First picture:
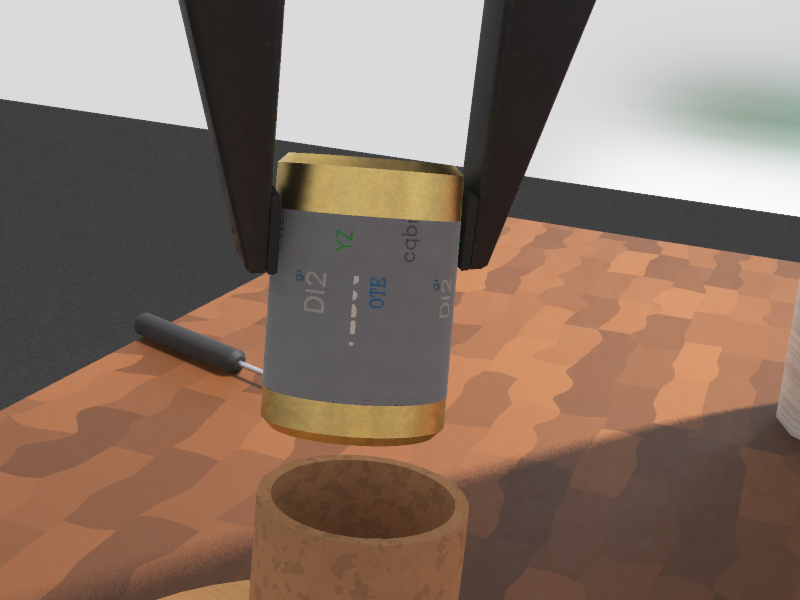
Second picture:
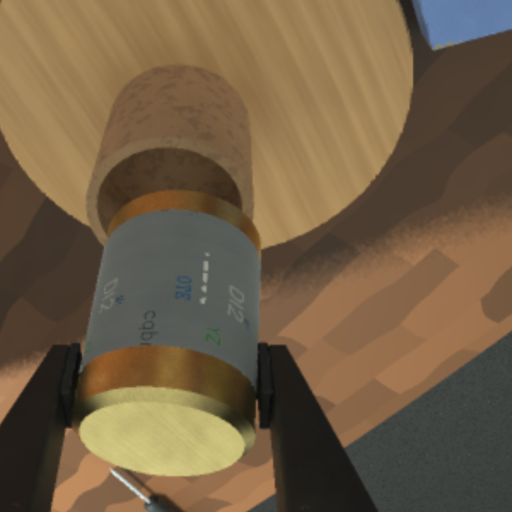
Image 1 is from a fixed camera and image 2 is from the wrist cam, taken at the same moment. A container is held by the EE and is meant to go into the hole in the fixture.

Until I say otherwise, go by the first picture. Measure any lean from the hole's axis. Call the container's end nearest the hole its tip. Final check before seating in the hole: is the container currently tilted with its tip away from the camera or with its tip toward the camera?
It is tilted with its tip 10° toward the camera.

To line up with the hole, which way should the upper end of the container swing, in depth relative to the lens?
Toward the lens

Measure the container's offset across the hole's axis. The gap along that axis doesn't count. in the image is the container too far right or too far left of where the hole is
too far left

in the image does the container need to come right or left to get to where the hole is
right

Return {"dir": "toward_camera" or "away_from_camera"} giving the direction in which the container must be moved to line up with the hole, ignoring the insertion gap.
{"dir": "away_from_camera"}

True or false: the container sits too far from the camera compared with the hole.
False

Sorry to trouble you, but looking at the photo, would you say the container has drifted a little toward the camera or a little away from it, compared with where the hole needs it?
toward
